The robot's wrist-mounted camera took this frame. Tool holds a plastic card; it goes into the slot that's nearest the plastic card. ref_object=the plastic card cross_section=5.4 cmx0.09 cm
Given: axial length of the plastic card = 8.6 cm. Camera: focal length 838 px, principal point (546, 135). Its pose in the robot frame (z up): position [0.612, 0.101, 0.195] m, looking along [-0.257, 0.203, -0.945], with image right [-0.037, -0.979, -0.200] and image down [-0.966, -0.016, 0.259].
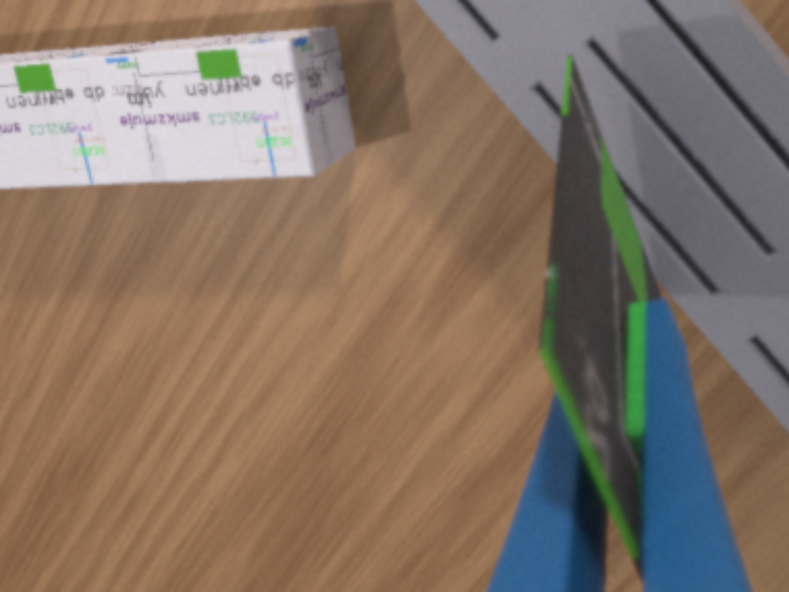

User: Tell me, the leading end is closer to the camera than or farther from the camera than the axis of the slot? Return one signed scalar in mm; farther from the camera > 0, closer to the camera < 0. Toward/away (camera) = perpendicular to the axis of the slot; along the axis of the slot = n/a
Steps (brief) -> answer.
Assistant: Leading end at (616, 181), slot at (626, 192)
Gap along the axis ≈ 4.8 mm
Pushed straight in, it lands at (619, 173)
Its miss has a component of 15.1 px closer to the camera
Scale that way ≈ 4.76 px/mm
Offset = 15.1 / 4.76 = 3.2 mm
So: -3.2
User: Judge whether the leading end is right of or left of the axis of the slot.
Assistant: left
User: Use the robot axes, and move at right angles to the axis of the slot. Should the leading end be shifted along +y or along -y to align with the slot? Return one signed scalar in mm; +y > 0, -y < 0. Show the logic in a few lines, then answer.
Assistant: Move right ≈ 2.4 mm, along [-0.33, -0.94, 0.00]
Move farther from the camera ≈ 3.2 mm, along [-0.94, 0.33, 0.00]
y: 2.4 × -0.94 + 3.2 × 0.33 = -1.2 mm
So: -1.2
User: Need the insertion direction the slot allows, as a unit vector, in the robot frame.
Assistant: [0.00, 0.00, -1.00]
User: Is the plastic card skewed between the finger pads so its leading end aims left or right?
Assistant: left
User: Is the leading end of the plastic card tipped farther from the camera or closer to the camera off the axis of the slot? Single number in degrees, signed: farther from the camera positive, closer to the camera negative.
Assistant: -5
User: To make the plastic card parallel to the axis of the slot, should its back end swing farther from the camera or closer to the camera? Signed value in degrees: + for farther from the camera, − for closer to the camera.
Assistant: -5
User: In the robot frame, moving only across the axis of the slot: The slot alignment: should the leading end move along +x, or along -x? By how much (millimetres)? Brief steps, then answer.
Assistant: Move right ≈ 2.4 mm, along [-0.33, -0.94, 0.00]
Move farther from the camera ≈ 3.2 mm, along [-0.94, 0.33, 0.00]
x: 2.4 × -0.33 + 3.2 × -0.94 = -3.8 mm
So: -x, 3.8 mm
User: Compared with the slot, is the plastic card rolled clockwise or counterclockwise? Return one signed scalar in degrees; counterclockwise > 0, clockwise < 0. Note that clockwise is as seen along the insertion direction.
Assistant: -22
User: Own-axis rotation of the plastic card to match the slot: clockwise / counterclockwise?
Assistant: counterclockwise
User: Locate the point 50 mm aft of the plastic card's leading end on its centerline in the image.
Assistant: (626, 341)
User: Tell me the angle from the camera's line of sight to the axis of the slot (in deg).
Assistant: 20°
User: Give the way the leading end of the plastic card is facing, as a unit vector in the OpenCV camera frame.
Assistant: [0.05, -0.39, 0.92]
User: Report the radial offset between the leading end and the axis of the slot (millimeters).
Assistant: 4.0 mm
